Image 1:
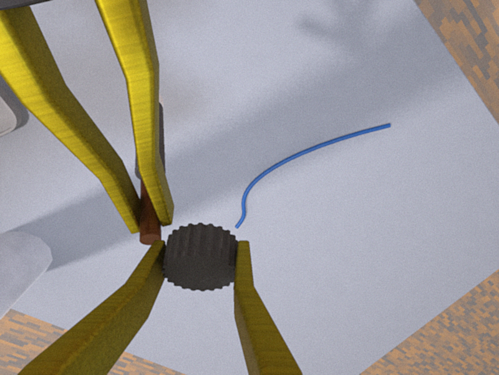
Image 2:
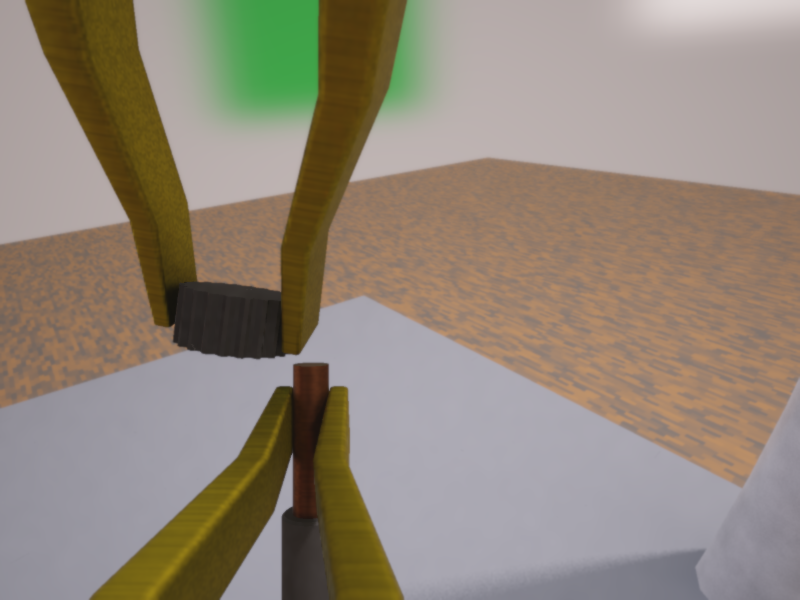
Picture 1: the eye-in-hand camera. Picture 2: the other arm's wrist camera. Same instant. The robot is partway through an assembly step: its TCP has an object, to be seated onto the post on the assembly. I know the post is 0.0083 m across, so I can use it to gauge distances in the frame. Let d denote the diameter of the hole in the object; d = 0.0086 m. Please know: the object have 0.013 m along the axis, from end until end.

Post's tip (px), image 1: (150, 239)
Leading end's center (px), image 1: (203, 243)
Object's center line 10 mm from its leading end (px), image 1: (200, 266)
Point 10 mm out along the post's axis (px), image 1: (150, 263)
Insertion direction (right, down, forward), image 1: [-0.18, -0.77, 0.61]
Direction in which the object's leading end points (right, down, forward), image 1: [-0.01, -0.74, 0.67]
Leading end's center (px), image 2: (234, 344)
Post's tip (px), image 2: (311, 364)
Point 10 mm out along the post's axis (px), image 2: (311, 320)
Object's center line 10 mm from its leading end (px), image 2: (239, 303)
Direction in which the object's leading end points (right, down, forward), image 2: [-0.15, 0.98, 0.09]
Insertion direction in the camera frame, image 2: [0.00, 1.00, 0.00]
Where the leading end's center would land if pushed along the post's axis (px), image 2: (234, 362)
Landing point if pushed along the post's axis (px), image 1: (202, 234)

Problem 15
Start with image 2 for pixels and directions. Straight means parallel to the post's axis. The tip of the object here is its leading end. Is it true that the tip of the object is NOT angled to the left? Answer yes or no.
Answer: no

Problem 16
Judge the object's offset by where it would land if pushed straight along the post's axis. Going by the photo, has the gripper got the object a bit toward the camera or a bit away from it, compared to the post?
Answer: A bit away from the camera, 8.9 mm.

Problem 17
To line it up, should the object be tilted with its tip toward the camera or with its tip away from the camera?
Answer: Tilt it 7.2° with its tip toward the camera.

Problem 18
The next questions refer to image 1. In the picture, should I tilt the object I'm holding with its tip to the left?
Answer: Yes

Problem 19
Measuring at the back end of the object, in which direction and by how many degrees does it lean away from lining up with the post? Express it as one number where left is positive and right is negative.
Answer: +9.9°
